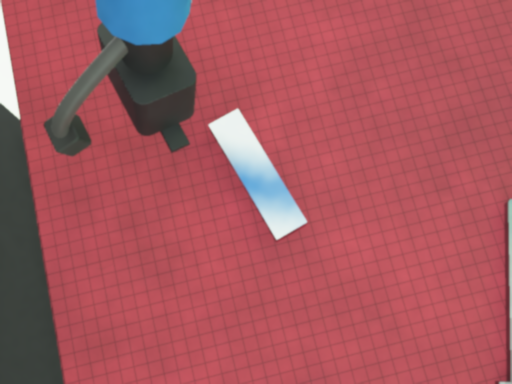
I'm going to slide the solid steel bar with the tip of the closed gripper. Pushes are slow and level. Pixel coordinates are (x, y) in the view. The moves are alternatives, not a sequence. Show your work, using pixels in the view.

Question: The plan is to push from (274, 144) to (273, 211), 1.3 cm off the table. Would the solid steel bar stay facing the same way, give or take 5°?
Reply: Center of mass: (256, 174)
Looking along the push, its line passes 1.7 cm left of the center of mass.
Pushing on the left turns it clockwise.
Answer: No.

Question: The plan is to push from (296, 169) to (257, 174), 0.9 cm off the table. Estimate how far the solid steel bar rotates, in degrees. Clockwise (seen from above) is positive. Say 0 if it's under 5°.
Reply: Center of mass: (256, 174)
Looking along the push, its line passes 0.1 cm right of the center of mass.
That leaves almost no lever to turn it.
Answer: 0

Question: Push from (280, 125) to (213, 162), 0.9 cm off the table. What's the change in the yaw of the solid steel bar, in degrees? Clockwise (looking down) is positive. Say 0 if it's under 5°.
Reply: Center of mass: (256, 174)
Looking along the push, its line passes 3.4 cm right of the center of mass.
Pushing on the right turns it counterclockwise.
Answer: -37

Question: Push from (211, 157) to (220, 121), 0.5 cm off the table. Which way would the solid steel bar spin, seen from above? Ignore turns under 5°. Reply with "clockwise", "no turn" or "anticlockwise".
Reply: Center of mass: (256, 174)
Looking along the push, its line passes 5.1 cm left of the center of mass.
Pushing on the left turns it clockwise.
Answer: clockwise

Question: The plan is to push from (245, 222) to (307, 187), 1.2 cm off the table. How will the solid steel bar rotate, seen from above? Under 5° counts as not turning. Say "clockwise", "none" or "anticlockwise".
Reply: Center of mass: (256, 174)
Looking along the push, its line passes 3.8 cm right of the center of mass.
Pushing on the right turns it counterclockwise.
Answer: anticlockwise

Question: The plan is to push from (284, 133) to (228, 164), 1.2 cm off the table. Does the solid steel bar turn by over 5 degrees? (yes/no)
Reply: Center of mass: (256, 174)
Looking along the push, its line passes 2.4 cm right of the center of mass.
Pushing on the right turns it counterclockwise.
Answer: yes
